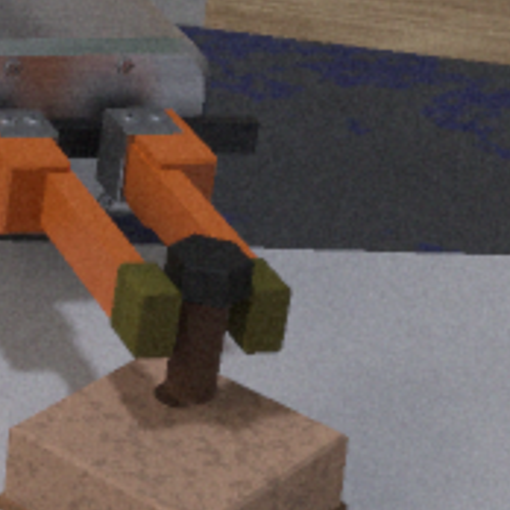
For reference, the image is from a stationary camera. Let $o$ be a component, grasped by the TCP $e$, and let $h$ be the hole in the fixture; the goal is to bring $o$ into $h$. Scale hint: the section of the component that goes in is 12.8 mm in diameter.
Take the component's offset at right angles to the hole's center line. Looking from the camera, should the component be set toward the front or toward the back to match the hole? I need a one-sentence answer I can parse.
It should be set toward the back.
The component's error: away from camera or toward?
Toward the camera.
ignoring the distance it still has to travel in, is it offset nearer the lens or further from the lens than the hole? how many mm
nearer the lens, 3.9 mm
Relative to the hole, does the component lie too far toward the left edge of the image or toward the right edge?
It lies too far toward the right edge.
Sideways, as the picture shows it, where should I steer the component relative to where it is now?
Further left
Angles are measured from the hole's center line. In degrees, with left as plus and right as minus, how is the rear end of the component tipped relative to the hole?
-3.0°
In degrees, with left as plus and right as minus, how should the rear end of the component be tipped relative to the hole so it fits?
+3.0°
